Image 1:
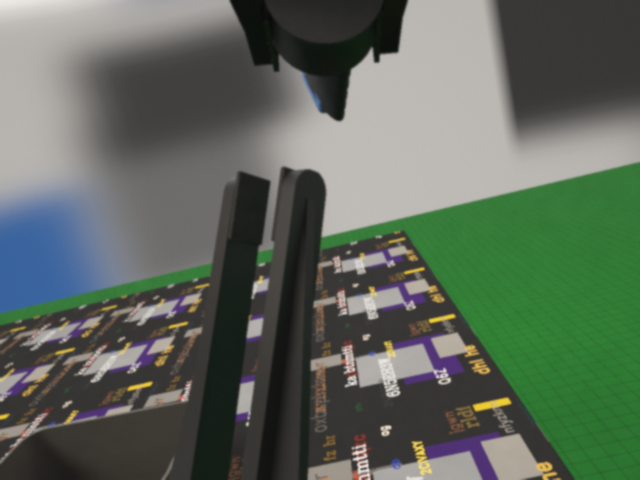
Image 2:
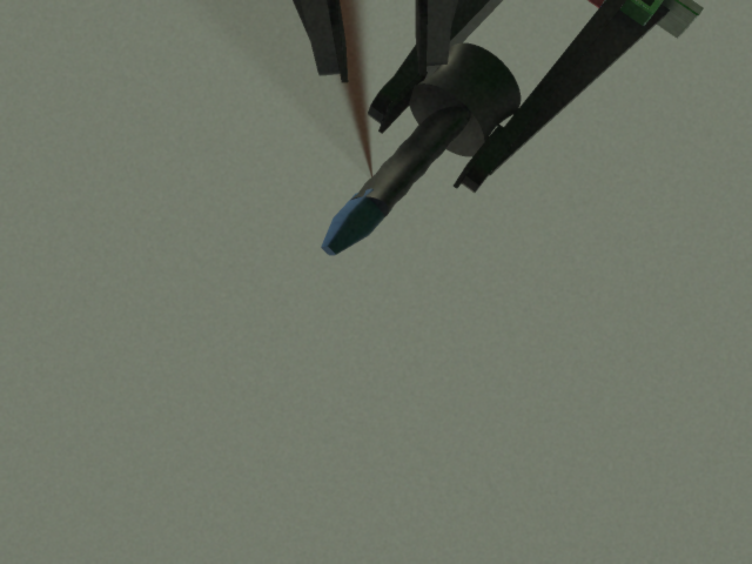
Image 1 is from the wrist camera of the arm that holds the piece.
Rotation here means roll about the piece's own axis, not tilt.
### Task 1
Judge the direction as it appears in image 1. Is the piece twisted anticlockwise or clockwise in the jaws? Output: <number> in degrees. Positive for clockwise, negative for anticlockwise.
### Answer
-21

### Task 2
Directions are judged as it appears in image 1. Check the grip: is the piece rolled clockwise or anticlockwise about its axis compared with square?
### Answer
anticlockwise

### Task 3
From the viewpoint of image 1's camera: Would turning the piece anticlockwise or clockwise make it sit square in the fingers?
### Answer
clockwise

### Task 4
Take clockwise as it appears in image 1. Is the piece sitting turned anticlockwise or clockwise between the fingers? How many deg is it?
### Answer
21 degrees anticlockwise
